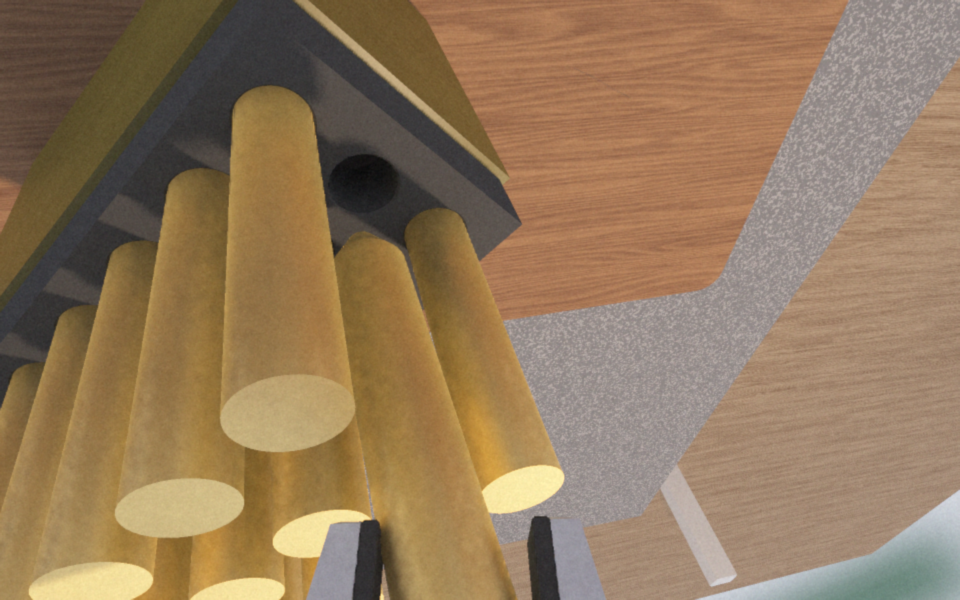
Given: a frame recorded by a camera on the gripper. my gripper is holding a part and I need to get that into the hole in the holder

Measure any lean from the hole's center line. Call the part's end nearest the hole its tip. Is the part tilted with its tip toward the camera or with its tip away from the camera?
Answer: It's tilted 2° with its tip away from the camera.

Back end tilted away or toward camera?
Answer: toward

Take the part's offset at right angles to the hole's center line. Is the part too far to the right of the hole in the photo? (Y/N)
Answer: N

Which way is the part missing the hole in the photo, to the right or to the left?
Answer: It's missing it to the left.

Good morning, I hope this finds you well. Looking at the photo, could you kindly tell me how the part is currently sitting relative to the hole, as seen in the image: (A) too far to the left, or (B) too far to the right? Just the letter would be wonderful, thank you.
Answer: A

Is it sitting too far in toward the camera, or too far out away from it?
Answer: Too far out away from it

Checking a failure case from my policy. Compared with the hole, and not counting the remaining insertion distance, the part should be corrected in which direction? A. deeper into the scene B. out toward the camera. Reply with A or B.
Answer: B

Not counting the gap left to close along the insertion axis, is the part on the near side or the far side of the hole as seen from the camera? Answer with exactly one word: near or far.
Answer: far

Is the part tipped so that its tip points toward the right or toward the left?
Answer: Its tip points toward the left.

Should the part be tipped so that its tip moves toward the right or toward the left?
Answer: Its tip should move toward the right.

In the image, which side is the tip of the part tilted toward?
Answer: Left
